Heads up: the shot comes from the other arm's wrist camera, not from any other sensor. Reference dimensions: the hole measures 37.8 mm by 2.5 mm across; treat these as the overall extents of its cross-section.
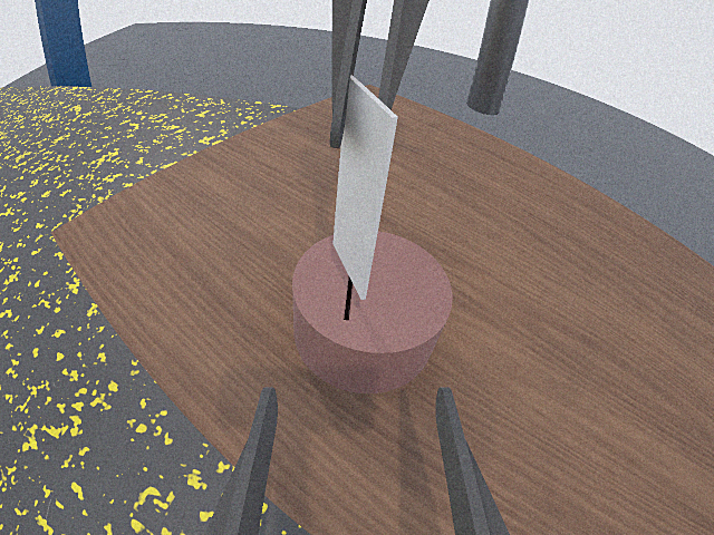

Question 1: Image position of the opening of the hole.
(349, 289)
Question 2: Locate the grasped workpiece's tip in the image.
(348, 270)
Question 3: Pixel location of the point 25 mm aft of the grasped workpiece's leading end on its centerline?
(353, 230)
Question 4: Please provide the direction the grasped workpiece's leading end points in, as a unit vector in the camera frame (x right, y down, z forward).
[-0.10, 0.69, 0.72]
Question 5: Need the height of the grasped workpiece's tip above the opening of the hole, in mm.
18
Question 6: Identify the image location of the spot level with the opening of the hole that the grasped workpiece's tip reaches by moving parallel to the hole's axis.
(345, 294)
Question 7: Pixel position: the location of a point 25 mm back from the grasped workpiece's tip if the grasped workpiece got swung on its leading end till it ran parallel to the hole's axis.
(353, 230)
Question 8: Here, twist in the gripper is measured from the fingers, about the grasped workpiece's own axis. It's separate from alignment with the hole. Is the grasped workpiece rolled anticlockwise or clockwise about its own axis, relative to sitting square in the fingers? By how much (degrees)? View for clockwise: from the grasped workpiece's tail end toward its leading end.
28° anticlockwise
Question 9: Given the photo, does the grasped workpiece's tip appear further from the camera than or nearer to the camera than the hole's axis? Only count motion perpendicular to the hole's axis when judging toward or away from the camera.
nearer
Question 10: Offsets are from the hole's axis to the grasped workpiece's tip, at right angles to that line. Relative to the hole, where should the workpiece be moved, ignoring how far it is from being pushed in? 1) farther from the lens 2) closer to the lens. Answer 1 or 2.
1
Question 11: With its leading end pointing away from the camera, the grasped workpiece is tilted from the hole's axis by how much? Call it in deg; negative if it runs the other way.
0
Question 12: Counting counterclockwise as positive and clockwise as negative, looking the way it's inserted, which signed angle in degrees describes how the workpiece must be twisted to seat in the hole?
-26°
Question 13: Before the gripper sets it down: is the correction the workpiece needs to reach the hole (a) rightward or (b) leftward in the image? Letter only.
a
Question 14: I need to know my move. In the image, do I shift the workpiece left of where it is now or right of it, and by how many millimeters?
Right of it, 2 mm
